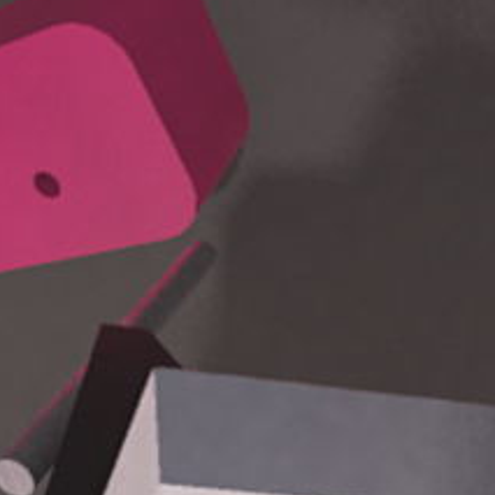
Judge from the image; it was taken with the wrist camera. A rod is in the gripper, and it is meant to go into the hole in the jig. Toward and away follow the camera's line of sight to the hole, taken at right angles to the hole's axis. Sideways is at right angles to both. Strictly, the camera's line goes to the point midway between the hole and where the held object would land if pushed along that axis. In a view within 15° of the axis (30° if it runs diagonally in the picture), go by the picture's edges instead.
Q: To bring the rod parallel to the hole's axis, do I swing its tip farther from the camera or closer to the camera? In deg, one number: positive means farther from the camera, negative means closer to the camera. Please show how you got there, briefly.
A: If it were straight, the rod would be seen about 43° from end-on
It's seen about 33° from end-on
Its tail end leans 43 - 33 = 10° closer to the camera, so its tip points farther from the camera
Answer: -10
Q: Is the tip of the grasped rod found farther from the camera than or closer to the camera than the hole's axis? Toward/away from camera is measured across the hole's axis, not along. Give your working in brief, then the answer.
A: Tip at (202, 255), hole at (46, 185)
Gap along the axis ≈ 11.1 mm
Pushed straight in, it lands at (230, 209)
Its miss has a component of 88.8 px closer to the camera
Scale that way ≈ 4.99 px/mm
Offset = 88.8 / 4.99 = 17.8 mm
Answer: Closer
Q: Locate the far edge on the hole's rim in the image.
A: (41, 194)
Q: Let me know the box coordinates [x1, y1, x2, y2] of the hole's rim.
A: [33, 171, 60, 198]
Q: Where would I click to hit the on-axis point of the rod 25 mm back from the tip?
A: (128, 343)
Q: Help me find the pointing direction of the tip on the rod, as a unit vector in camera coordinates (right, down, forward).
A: [0.41, -0.50, 0.76]
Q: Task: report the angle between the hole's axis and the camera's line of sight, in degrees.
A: 45
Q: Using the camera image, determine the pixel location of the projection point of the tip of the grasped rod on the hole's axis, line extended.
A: (13, 225)
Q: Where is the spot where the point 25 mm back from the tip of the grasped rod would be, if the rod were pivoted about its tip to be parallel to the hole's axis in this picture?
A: (129, 376)
